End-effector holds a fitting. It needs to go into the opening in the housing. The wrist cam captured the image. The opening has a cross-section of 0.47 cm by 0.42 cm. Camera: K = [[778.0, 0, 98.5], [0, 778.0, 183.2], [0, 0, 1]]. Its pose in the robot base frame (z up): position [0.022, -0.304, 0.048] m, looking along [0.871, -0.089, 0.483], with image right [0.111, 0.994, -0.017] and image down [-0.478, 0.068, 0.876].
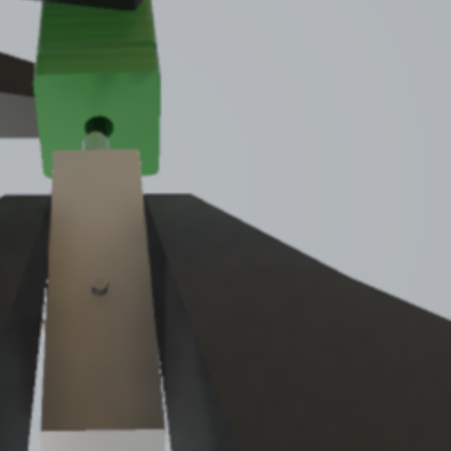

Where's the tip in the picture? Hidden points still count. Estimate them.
[95, 139]
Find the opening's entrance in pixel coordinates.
[99, 128]
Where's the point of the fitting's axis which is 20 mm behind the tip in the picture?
[98, 238]
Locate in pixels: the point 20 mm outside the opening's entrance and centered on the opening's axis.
[100, 227]
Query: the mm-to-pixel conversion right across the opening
7.1
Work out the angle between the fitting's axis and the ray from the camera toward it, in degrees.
35.4
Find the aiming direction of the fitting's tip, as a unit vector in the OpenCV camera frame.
[-0.02, -0.63, 0.78]
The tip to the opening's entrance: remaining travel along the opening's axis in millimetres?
4 mm
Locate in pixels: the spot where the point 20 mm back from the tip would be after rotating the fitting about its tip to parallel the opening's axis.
[96, 244]
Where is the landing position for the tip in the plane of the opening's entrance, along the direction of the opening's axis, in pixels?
[95, 120]
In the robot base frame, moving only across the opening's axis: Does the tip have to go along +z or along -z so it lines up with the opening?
+z
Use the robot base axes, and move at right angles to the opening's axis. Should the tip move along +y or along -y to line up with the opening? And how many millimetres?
1 mm +y
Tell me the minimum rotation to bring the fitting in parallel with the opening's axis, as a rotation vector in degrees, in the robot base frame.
[0, 3, 1]
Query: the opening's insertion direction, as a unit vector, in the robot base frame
[0.97, -0.12, -0.21]
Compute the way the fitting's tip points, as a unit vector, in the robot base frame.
[0.98, -0.13, -0.17]
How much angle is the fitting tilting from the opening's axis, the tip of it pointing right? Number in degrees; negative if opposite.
-0.6
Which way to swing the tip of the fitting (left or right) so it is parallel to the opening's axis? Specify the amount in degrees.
0.6° right
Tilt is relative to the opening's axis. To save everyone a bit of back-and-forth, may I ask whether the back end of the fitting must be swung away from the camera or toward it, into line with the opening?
Away
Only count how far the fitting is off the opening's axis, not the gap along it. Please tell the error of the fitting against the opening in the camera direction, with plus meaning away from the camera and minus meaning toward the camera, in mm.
-1 mm
